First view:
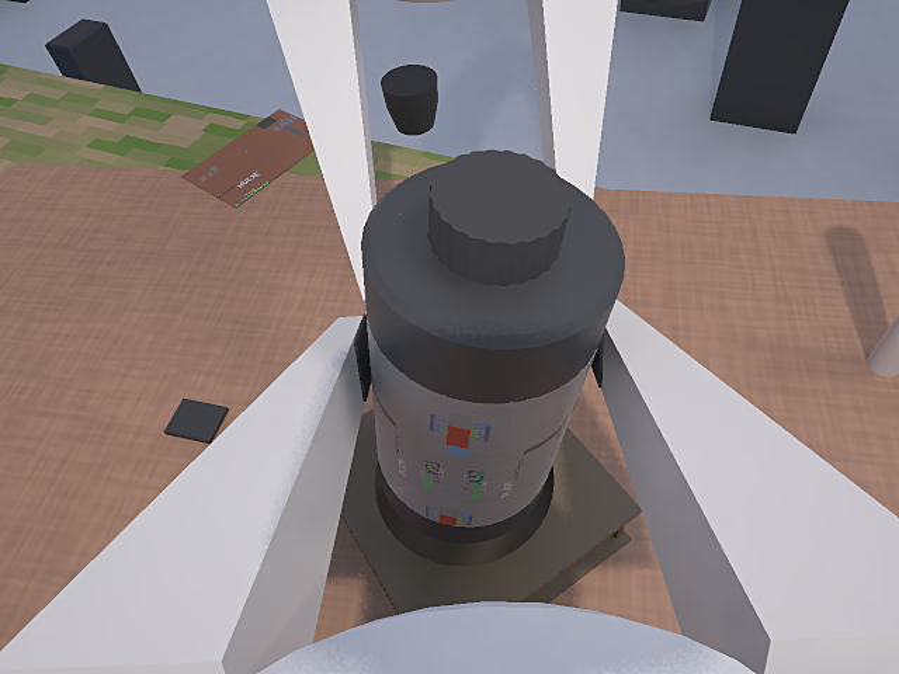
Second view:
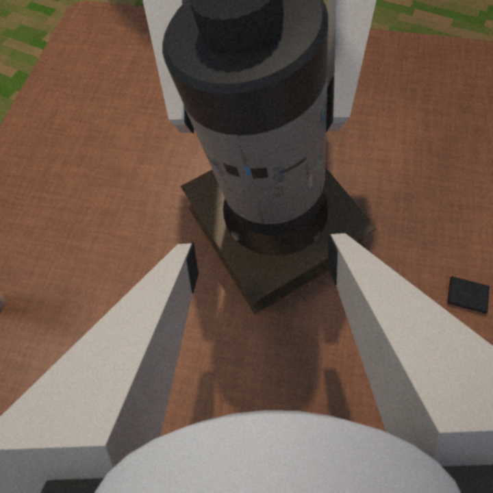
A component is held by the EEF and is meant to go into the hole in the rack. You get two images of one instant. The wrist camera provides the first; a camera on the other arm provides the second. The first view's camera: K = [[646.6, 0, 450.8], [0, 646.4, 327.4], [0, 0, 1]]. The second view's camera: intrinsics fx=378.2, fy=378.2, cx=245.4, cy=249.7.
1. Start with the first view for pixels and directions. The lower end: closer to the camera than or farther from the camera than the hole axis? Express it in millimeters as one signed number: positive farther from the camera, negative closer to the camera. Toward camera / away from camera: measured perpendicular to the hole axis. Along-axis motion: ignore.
-2.1
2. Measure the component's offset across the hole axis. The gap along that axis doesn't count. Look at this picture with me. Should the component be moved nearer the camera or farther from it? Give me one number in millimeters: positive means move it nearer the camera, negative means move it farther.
-2.1 mm
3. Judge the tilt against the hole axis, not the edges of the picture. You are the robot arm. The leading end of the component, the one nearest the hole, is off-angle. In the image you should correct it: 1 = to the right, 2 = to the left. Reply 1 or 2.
1
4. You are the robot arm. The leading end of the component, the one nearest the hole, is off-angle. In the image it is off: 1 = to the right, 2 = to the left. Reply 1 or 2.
2
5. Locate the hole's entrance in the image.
(463, 475)
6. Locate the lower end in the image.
(461, 463)
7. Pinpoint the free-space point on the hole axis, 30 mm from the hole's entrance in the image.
(457, 436)
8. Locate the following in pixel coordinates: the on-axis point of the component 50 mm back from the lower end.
(472, 385)
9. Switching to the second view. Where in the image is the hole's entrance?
(275, 207)
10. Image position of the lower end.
(275, 193)
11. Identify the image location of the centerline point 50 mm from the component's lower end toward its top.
(264, 138)
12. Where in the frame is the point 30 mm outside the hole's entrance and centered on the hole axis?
(276, 181)
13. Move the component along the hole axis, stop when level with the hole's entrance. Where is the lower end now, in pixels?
(274, 204)
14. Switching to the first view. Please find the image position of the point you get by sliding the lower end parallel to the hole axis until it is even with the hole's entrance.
(464, 480)
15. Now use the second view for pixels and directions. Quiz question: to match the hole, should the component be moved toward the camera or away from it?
Toward it
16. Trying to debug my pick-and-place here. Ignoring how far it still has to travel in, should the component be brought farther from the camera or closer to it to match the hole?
Closer
